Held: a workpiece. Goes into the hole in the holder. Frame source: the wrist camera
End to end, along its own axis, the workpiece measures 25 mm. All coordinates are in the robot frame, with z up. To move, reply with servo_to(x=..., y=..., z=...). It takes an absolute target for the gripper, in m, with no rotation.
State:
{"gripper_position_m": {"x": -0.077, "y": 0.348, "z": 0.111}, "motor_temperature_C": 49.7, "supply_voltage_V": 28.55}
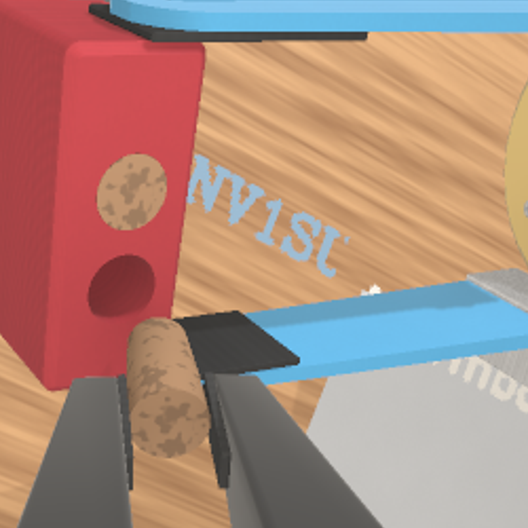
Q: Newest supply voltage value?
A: 28.55 V
